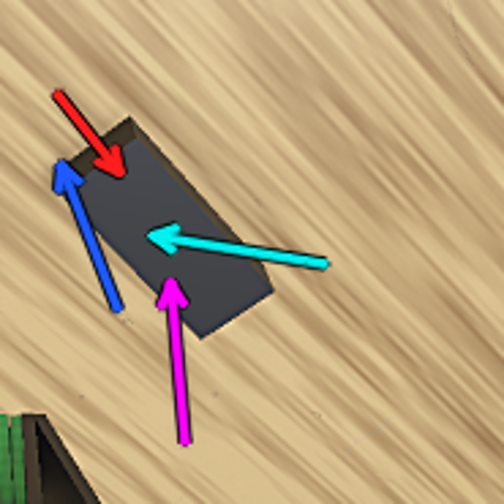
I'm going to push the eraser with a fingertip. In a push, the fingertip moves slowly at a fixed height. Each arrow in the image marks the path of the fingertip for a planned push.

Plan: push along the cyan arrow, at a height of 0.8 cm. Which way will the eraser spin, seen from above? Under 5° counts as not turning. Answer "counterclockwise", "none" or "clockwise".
clockwise
